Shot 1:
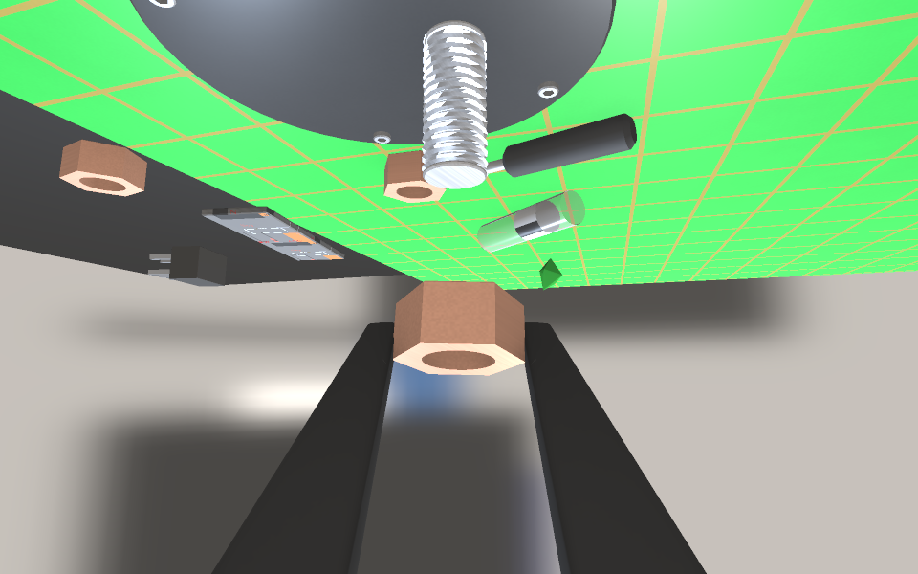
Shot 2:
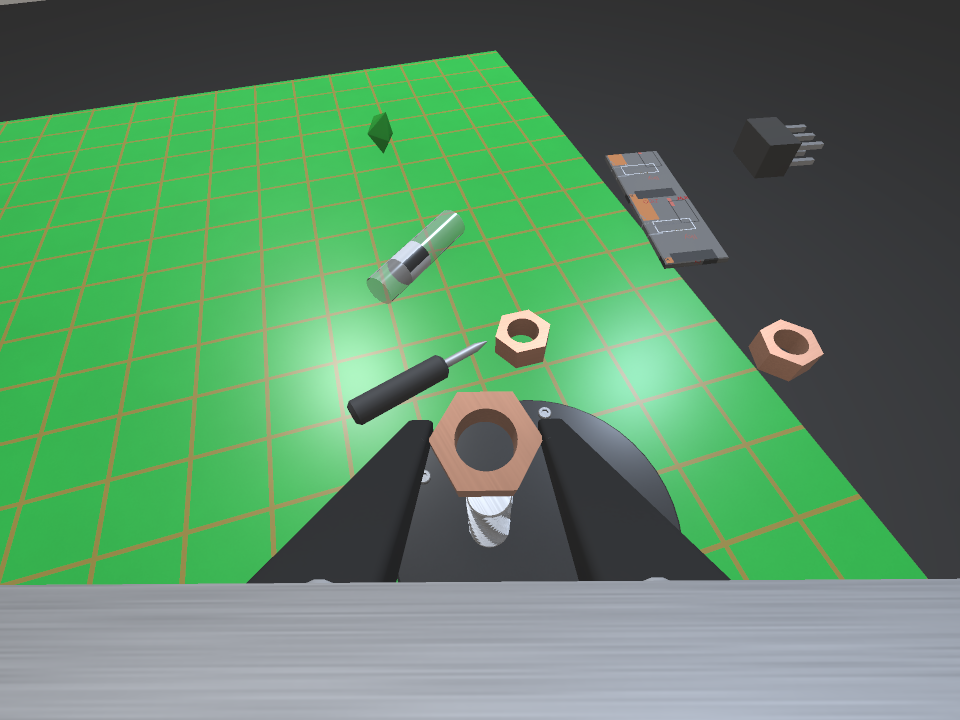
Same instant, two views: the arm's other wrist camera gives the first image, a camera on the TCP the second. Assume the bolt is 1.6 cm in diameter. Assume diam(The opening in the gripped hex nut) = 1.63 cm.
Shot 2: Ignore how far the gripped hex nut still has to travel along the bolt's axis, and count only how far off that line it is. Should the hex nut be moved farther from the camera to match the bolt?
No
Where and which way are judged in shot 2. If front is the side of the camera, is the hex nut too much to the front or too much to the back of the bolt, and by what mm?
Too much to the back, 1 mm.
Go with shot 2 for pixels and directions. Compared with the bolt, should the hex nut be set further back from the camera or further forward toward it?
Further forward
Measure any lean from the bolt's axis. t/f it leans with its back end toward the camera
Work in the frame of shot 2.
true
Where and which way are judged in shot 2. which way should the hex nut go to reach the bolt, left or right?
right
